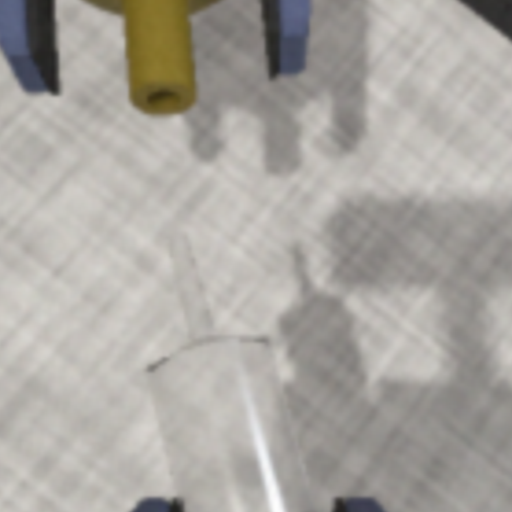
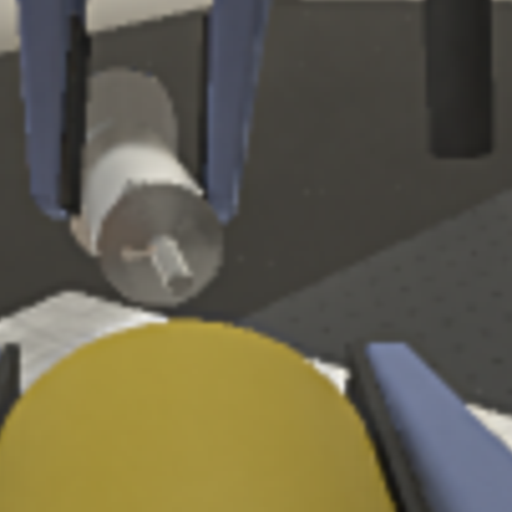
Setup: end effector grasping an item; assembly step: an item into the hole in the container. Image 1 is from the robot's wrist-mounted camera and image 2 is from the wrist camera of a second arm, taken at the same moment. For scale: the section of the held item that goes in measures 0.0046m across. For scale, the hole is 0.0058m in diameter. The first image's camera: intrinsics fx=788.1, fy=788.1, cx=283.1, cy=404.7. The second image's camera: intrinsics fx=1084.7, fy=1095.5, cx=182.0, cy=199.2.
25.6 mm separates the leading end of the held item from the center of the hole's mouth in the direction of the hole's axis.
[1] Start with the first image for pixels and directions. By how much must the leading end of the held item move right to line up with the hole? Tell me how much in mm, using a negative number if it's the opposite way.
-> 0
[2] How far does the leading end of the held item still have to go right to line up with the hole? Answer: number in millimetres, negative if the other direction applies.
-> 0
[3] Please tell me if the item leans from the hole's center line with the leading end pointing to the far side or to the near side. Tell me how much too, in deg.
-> 2 deg to the near side
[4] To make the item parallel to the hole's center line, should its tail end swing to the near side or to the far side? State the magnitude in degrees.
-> 2 deg to the near side
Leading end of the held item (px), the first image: [176, 237]
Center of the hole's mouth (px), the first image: [163, 100]
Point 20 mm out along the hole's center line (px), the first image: [172, 209]
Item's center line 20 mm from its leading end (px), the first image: [206, 352]
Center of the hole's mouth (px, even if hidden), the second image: [183, 368]
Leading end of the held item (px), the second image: [180, 284]
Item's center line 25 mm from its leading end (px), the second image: [157, 237]
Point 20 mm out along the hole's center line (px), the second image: [182, 306]
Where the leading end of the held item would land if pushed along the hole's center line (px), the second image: [180, 359]
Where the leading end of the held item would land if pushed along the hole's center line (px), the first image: [164, 96]
